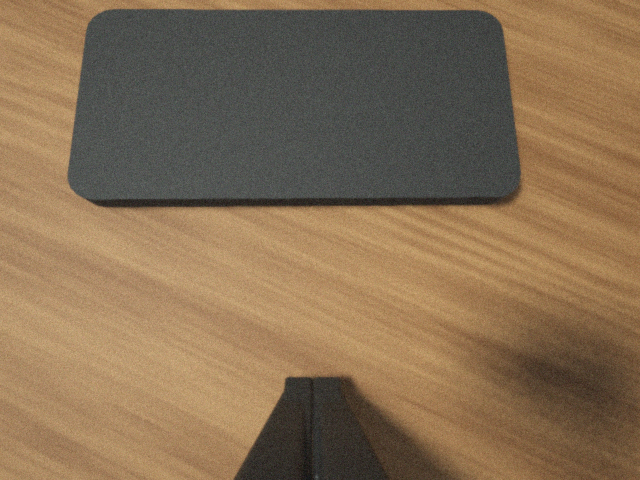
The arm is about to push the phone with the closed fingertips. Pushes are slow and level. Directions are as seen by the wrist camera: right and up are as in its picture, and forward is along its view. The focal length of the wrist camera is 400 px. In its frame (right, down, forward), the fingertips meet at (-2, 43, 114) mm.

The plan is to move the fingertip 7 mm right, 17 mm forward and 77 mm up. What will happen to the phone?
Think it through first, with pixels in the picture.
The push goes from (313, 389) to (334, 134).
In the picture, it goes mostly up.
The center of mass is at (297, 105).
The push's line passes right of the center of mass.
Pushing up, right of the center of mass, turns it counterclockwise.
Answer: It slides, and turns counterclockwise by about 10° (seen from above).
